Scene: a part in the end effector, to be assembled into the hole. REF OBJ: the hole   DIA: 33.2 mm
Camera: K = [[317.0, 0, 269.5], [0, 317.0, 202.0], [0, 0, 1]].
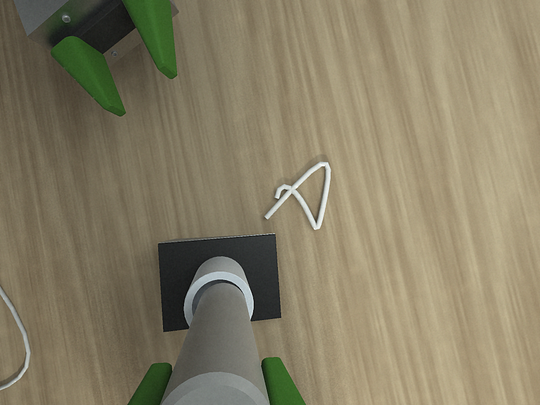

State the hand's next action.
Swing the part's rear end 2 degrees away from the camera, pivoting on its leading end. Move the part 0.002 m left. Then push it straight in.

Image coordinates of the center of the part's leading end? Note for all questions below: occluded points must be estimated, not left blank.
(222, 306)

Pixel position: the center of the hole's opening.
(219, 306)

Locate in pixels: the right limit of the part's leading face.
(243, 305)

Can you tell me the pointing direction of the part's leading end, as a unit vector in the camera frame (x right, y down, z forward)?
[-0.13, 0.07, 0.99]

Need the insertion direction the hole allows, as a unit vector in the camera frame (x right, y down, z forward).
[-0.15, 0.03, 0.99]

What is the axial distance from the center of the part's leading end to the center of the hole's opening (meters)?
0.003 m

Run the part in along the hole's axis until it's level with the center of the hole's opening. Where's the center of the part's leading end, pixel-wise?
(222, 304)
